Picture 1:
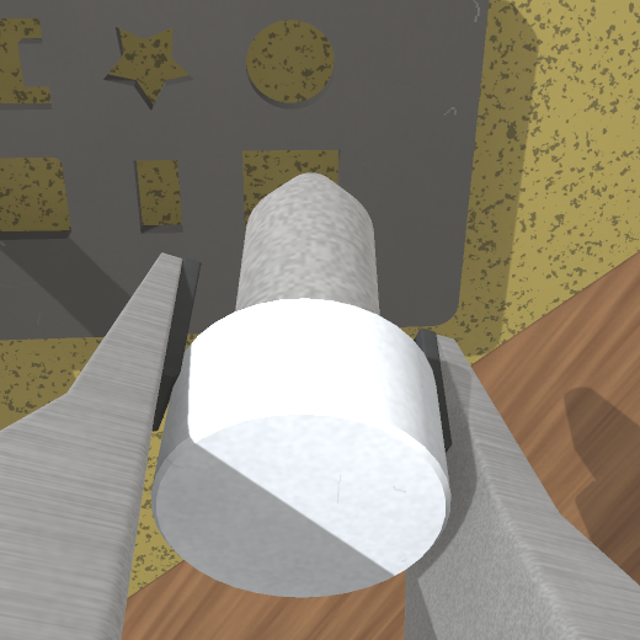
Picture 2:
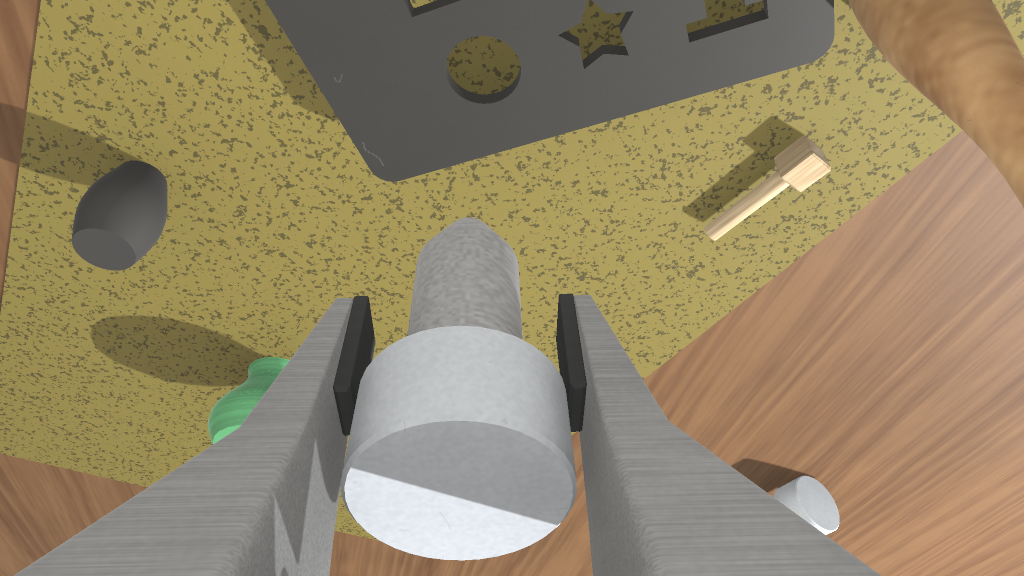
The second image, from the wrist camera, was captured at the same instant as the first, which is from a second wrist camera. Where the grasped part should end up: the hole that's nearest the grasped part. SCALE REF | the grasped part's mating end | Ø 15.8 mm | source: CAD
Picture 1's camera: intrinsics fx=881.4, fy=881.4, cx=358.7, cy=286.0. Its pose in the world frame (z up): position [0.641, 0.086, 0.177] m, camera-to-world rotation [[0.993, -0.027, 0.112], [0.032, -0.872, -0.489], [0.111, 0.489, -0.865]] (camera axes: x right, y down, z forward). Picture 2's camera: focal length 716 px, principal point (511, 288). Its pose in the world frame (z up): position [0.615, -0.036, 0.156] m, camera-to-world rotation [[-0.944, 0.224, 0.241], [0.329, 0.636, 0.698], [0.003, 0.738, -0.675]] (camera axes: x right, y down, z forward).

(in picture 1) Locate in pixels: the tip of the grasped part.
(311, 196)
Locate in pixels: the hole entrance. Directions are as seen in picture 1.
(291, 65)
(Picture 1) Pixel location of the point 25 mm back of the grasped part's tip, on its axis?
(307, 318)
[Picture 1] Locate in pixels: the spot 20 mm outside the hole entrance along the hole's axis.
(296, 98)
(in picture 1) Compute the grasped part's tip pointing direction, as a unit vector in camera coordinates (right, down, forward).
[-0.03, -0.61, 0.79]
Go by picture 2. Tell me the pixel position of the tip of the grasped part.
(469, 235)
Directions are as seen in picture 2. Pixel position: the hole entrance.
(483, 71)
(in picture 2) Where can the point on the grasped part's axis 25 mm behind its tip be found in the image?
(465, 336)
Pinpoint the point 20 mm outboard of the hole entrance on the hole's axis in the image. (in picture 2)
(480, 124)
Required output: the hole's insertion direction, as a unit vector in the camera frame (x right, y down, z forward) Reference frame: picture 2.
[0.00, -0.74, 0.67]
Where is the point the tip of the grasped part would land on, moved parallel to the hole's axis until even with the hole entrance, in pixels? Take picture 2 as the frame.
(478, 62)
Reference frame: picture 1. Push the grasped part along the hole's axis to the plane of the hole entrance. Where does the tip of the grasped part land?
(292, 78)
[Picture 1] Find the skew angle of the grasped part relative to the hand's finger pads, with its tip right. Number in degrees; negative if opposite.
0.0
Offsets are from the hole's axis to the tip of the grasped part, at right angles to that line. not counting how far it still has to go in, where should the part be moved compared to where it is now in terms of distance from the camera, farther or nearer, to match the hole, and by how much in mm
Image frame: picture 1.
nearer, 2.3 mm
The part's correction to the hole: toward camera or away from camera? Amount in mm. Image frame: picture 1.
Toward camera, 2.3 mm.
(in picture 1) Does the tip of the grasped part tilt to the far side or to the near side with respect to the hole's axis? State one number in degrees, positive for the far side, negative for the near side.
-7.9
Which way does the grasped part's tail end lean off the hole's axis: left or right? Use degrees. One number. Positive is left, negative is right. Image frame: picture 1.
5.7
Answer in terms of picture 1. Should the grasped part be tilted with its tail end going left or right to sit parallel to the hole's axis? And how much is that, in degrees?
Right, 5.7 degrees
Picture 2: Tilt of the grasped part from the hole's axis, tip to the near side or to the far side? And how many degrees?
Far side, 9.7 degrees
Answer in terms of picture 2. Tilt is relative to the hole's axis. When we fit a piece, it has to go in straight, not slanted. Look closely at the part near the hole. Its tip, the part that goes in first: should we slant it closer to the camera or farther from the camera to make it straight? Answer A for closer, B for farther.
A
